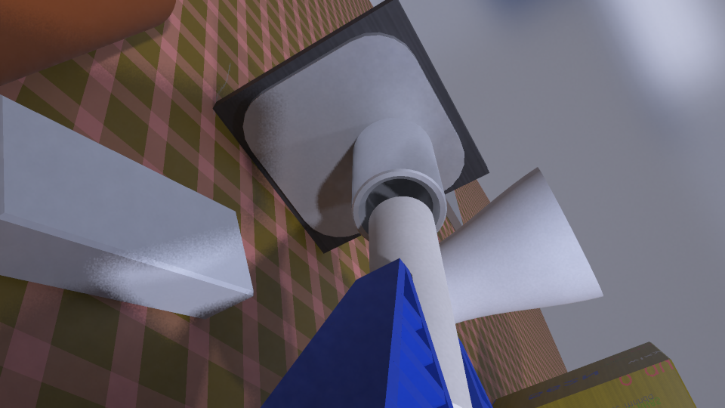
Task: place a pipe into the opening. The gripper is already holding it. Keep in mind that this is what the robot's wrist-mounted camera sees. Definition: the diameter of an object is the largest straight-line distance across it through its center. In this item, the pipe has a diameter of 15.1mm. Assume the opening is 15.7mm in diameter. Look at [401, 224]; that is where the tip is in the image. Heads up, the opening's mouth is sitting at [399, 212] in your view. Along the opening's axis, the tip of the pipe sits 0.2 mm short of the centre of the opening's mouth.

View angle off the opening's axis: 32°
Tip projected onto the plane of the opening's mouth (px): [401, 224]
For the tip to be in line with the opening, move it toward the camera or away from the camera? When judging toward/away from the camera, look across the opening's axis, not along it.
Toward
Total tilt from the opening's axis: 0°
